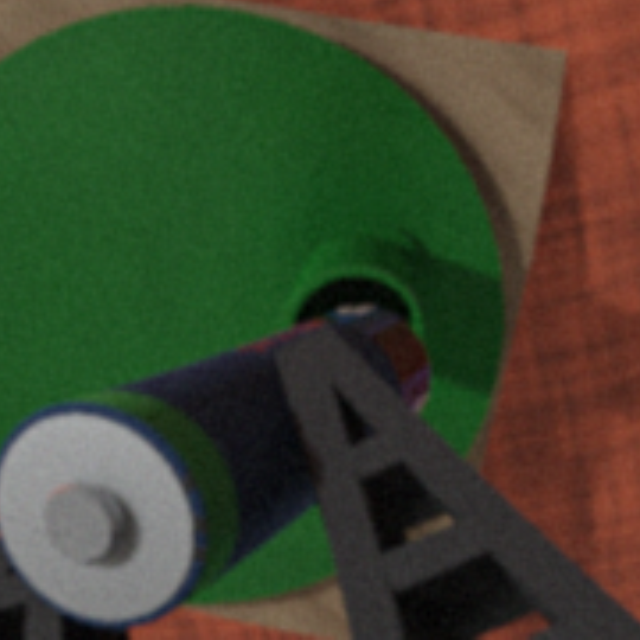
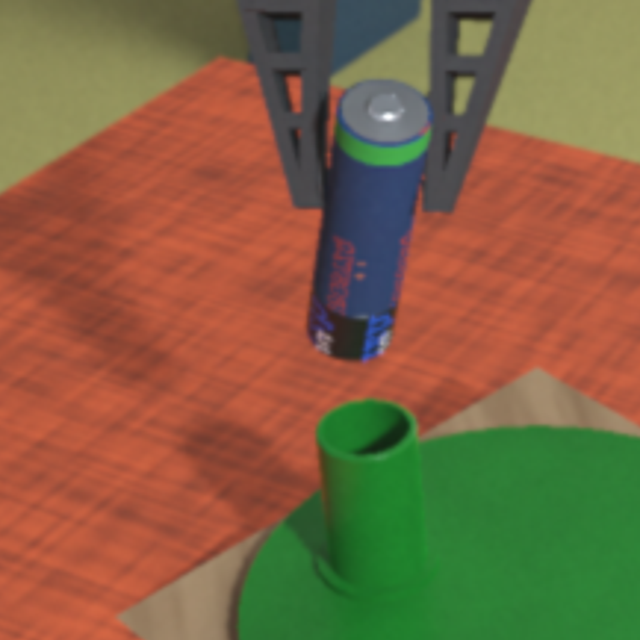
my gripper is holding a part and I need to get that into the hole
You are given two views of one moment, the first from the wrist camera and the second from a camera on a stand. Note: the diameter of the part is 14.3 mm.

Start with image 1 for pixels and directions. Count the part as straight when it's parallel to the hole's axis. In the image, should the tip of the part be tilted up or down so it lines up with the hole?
up

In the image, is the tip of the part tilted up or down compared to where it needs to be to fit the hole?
down

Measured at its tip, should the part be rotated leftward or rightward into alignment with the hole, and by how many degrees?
Leftward, 17°

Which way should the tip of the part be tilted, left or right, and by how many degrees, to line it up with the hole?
Left, 17 degrees

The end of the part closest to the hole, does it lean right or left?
It leans right.

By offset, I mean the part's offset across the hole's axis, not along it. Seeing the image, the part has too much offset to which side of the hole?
The right

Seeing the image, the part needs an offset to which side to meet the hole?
The left

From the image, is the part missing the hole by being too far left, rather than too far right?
No
